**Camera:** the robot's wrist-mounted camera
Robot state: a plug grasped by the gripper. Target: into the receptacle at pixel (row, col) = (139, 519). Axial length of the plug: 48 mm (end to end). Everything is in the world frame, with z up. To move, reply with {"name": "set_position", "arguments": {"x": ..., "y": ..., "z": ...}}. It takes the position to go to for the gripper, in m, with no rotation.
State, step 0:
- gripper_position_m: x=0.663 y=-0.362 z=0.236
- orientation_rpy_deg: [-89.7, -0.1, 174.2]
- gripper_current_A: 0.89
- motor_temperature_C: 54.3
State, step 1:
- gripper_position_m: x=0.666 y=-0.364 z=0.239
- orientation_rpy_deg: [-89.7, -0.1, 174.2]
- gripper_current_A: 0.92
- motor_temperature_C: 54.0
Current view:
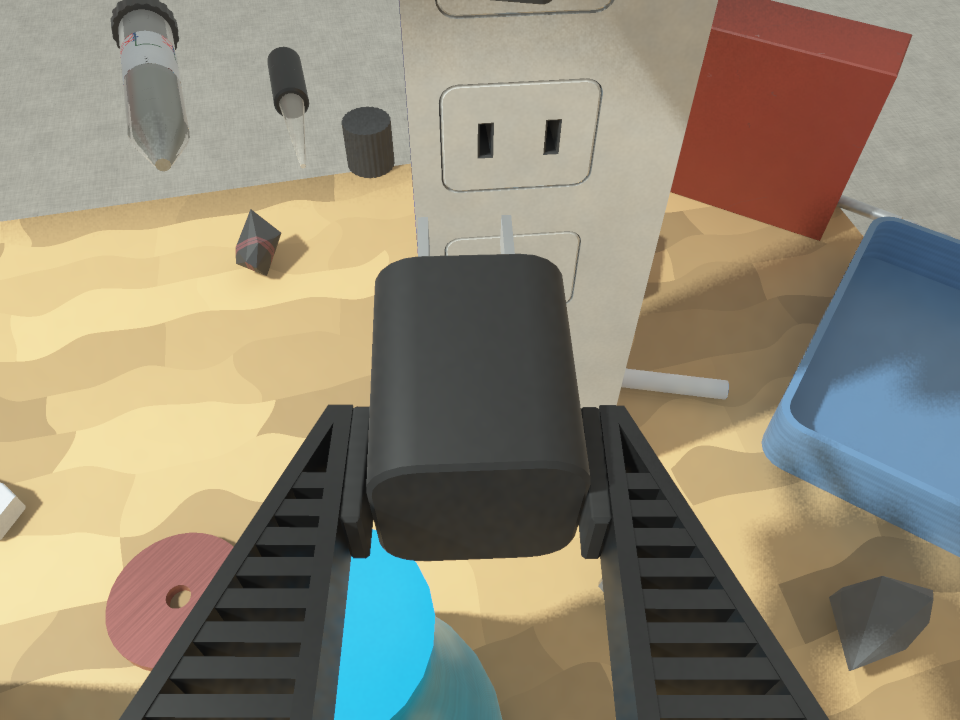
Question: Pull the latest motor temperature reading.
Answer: 54.0 C

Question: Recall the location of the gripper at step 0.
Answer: x=0.663 y=-0.362 z=0.236
